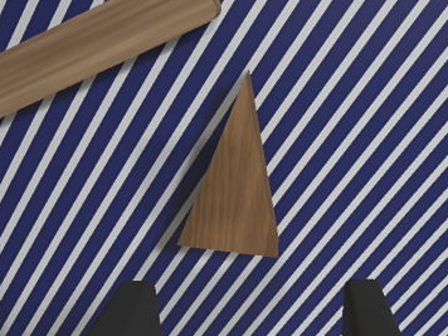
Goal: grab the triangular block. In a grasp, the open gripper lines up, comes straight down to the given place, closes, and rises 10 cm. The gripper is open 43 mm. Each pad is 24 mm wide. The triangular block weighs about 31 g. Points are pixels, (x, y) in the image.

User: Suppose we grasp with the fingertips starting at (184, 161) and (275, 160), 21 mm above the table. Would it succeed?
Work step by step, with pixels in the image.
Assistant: Way in: clear.
The fingers overlap it by 3 mm from their tips.
Width at the pads: 29 mm
Once gripped, the pads press on it about 15° from head-on.
Weight: about 31 g
Center of mass: (235, 190), 17 mm horizontally from the middle of where it's gripped
The pads can hold that.
Answer: Yes.
